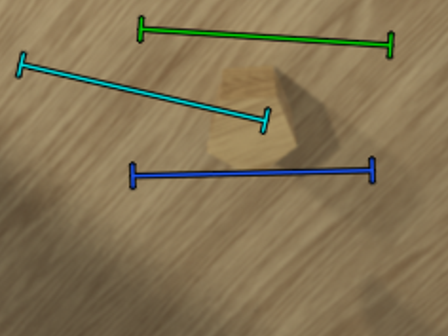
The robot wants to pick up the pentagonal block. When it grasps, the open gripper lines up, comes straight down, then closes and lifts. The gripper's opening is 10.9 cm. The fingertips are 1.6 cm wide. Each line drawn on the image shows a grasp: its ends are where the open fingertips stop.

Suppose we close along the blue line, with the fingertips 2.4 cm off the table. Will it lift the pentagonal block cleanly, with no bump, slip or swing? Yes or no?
No
